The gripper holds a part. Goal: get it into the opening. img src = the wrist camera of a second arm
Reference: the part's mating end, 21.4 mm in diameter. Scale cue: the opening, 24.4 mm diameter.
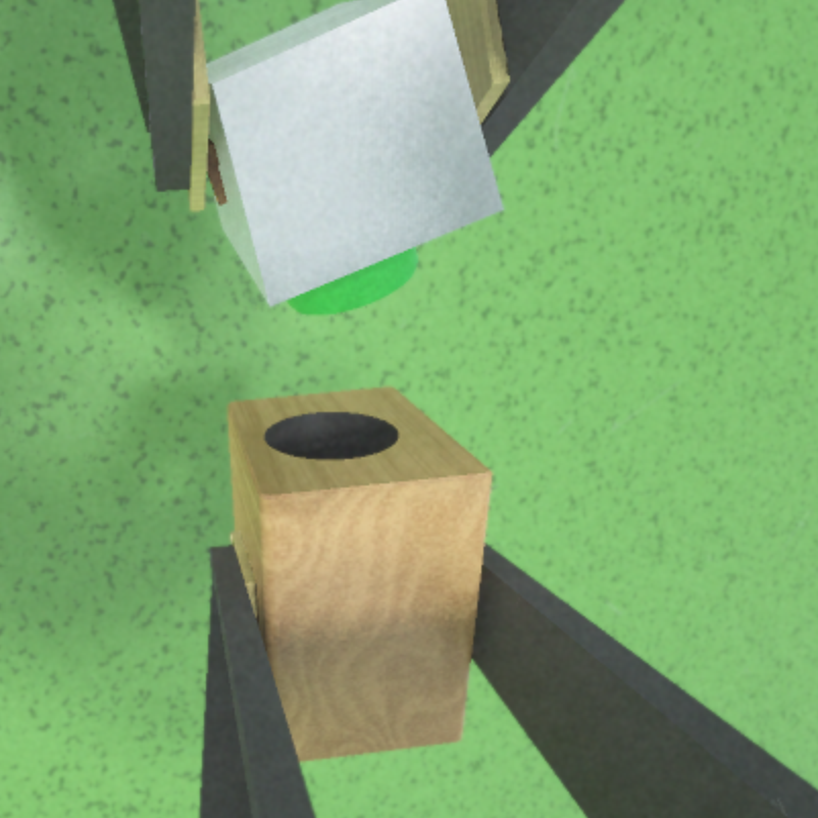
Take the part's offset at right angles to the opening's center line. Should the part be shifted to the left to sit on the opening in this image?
Yes

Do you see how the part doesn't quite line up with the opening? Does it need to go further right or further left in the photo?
It needs to go further left.
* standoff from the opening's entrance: 27.1 mm
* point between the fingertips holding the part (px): (306, 144)
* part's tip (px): (351, 283)
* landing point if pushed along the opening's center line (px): (349, 439)
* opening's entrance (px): (330, 433)
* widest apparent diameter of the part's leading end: 130 px
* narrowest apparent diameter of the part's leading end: 46 px
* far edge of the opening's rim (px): (331, 411)
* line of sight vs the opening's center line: 69°
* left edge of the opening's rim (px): (264, 434)
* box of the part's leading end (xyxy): [291, 254, 415, 315]
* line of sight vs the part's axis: 69°

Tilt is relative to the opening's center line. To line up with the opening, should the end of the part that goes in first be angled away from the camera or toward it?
toward

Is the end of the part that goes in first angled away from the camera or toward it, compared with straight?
away

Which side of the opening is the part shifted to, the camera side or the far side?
The camera side, 2.8 mm.

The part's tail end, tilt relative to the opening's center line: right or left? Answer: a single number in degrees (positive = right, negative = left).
-15

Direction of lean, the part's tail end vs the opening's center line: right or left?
left
